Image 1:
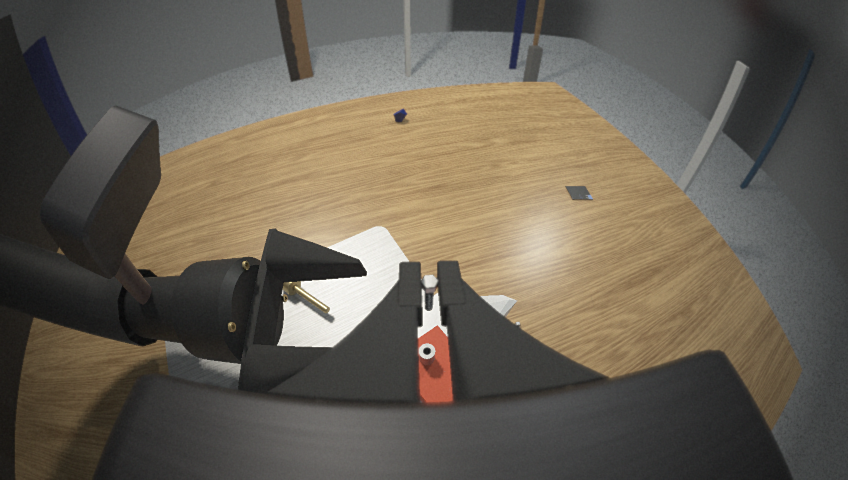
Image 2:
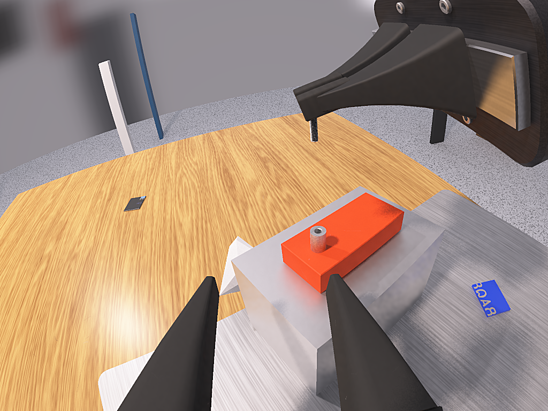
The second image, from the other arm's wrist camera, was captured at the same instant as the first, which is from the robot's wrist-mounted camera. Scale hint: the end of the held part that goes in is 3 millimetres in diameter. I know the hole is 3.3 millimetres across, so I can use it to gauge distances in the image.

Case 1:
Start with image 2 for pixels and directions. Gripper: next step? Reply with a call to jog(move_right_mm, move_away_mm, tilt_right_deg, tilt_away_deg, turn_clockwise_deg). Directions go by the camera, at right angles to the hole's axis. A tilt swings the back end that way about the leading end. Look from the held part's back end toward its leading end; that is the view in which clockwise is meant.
jog(0.1, 0.0, 0, 0, 0)
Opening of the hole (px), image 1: [427, 351]
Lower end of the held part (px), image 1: [428, 307]
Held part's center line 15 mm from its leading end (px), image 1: [429, 284]
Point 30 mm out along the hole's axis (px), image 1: [428, 325]
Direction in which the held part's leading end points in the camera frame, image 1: [0.00, 0.64, 0.77]
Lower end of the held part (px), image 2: [314, 140]
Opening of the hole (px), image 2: [318, 230]
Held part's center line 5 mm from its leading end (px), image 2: [313, 128]
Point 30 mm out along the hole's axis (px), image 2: [316, 174]
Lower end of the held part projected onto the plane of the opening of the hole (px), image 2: [317, 230]
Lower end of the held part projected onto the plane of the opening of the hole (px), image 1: [427, 350]
